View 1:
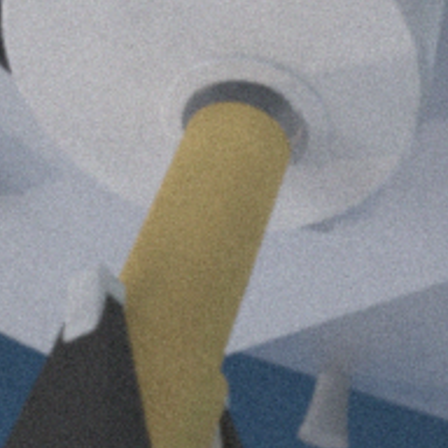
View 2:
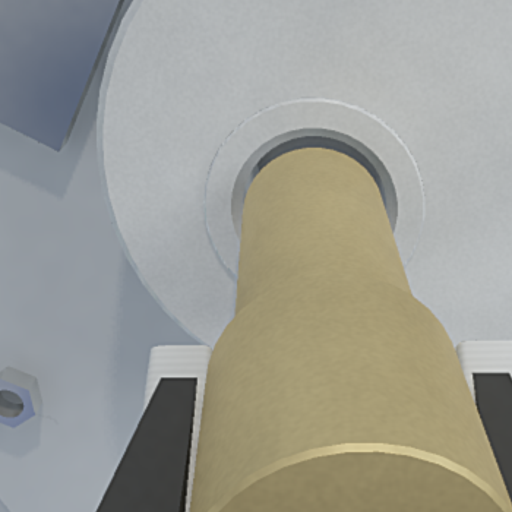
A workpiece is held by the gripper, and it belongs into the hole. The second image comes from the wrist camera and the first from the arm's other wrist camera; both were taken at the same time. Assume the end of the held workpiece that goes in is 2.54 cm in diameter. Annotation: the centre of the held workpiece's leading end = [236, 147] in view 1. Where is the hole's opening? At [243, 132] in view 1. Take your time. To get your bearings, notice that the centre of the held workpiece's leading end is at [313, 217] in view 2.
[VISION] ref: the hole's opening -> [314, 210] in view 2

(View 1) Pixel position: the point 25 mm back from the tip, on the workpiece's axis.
[205, 227]

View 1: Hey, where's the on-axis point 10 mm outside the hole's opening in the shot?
[233, 164]

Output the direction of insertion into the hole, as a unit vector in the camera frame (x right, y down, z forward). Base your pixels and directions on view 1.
[0.29, -0.87, 0.40]

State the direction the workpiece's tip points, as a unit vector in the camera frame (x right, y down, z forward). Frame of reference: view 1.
[0.33, -0.83, 0.44]

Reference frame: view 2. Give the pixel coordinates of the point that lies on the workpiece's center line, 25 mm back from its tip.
[319, 273]

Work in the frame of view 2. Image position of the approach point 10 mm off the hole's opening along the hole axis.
[312, 230]

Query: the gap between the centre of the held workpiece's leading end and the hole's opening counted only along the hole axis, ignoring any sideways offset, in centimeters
0.47

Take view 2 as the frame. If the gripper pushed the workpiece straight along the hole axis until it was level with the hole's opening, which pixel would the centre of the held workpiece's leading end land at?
[314, 208]

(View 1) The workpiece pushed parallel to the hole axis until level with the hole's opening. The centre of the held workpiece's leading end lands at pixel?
[241, 132]

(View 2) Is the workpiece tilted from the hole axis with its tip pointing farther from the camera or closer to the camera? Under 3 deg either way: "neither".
neither

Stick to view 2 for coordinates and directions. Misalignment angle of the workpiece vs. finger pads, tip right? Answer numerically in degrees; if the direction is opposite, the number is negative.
-2.6

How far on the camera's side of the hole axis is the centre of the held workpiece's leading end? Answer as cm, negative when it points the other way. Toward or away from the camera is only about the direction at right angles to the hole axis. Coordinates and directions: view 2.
0.05
